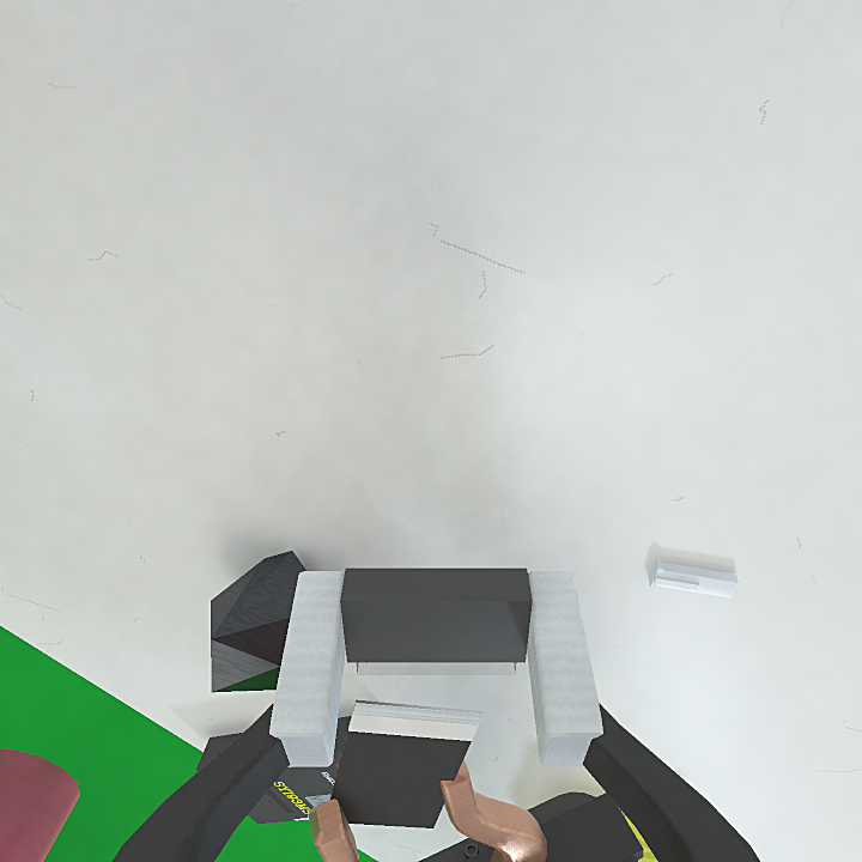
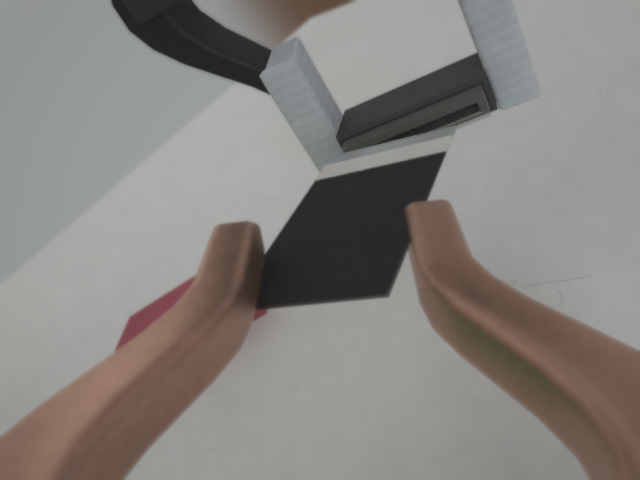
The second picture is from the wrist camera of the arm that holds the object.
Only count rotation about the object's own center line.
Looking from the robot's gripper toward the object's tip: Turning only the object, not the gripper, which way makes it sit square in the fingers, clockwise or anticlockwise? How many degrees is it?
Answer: 18 degrees clockwise
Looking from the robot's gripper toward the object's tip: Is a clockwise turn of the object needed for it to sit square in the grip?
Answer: yes
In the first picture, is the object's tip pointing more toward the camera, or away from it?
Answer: toward
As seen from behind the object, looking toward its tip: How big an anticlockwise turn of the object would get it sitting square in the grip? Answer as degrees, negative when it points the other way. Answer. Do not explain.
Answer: -18
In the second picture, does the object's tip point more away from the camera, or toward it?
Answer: away
